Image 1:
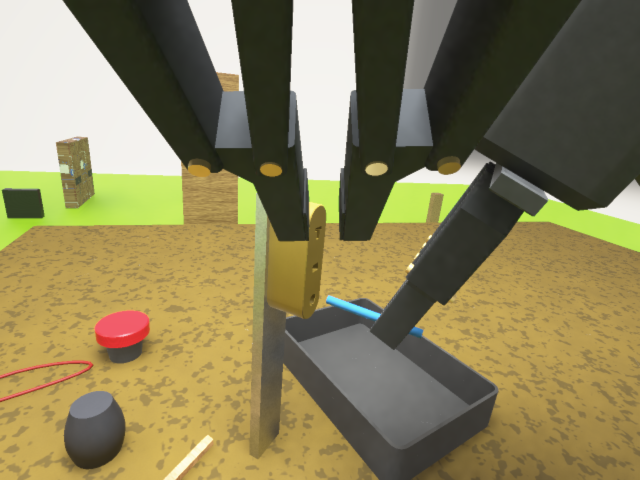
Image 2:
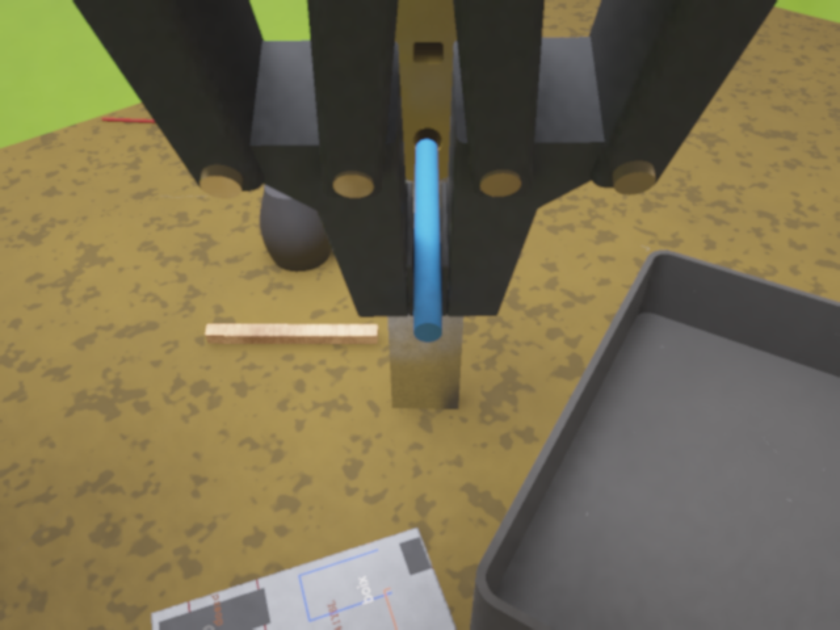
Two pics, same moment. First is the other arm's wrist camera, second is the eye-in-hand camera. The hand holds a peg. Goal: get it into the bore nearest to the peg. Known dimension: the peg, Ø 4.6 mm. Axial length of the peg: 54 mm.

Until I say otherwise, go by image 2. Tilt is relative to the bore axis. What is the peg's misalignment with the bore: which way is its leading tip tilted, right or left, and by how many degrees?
Left, 2 degrees
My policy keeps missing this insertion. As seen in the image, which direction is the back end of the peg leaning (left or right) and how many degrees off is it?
Right, 2 degrees
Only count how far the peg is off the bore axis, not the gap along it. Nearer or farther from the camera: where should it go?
farther
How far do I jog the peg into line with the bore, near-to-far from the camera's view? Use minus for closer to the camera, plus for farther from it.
+3 mm
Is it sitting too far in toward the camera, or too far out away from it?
Too far in toward the camera
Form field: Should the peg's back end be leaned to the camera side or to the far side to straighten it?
The back end should be leaned 3° to the camera side.
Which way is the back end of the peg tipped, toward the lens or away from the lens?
Away from the lens
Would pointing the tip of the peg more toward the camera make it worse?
Yes
